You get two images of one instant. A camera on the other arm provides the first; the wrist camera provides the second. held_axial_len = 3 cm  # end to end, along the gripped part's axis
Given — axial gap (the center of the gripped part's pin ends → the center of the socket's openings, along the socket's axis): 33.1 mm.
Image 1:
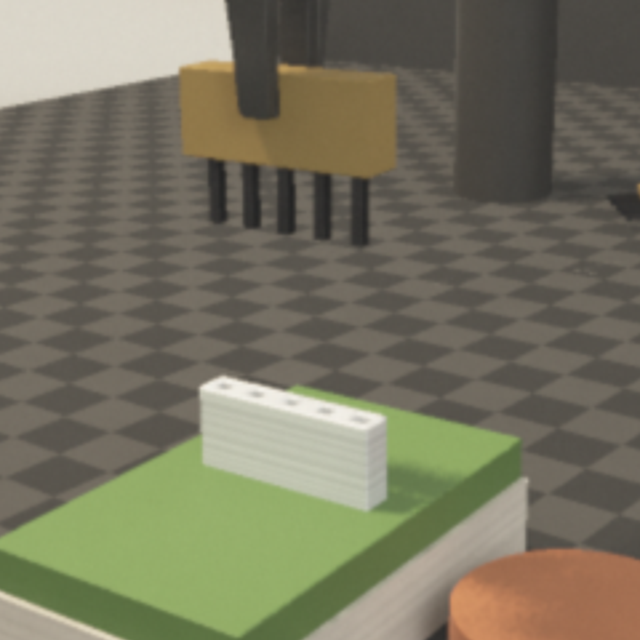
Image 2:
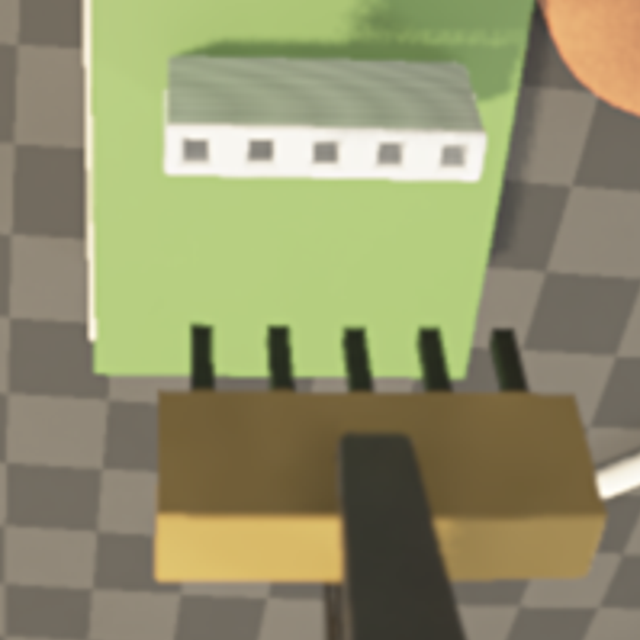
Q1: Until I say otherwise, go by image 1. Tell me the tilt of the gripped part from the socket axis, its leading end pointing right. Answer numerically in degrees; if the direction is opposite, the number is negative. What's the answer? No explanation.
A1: 0
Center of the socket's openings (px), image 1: x=290, y=400
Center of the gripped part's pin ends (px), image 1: x=287, y=233
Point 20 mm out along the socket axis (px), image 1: x=288, y=300
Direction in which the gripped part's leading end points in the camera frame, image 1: [0.03, 0.95, 0.31]
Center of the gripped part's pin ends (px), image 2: x=353, y=334
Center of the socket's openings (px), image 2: x=326, y=154
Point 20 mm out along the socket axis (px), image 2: x=341, y=256
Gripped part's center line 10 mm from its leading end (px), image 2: x=362, y=400
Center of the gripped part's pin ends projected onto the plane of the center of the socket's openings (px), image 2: x=327, y=155
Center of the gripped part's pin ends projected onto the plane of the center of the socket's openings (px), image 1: x=290, y=401
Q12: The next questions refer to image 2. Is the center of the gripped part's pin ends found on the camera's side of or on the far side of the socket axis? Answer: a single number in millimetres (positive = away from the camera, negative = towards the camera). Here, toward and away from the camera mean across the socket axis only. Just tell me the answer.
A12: 0
